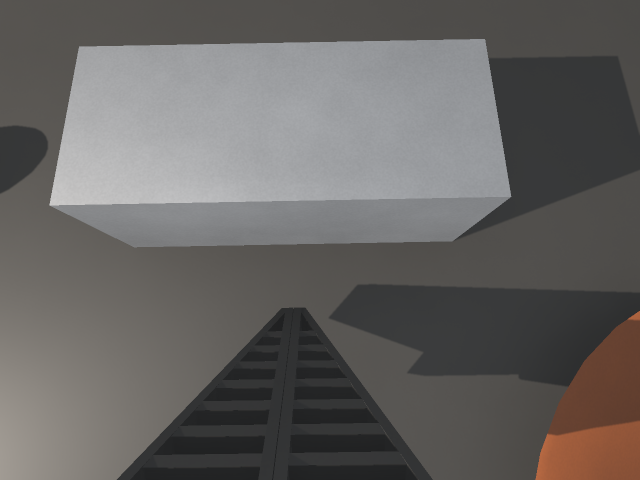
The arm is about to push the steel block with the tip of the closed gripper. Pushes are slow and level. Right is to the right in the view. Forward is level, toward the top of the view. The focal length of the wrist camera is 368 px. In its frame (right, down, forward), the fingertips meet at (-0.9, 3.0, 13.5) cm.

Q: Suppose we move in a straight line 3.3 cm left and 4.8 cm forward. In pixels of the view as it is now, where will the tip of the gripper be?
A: (214, 198)

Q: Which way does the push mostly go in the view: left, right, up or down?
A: up

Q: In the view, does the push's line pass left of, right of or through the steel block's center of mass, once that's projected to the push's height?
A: Left of it

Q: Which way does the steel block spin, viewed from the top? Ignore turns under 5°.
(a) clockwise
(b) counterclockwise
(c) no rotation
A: a

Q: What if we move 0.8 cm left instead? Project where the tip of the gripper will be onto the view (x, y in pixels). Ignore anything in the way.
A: (273, 320)

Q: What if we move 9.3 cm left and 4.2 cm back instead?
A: (18, 448)

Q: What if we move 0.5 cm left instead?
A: (280, 320)

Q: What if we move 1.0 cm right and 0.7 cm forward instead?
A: (321, 301)

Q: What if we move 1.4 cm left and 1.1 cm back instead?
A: (253, 353)
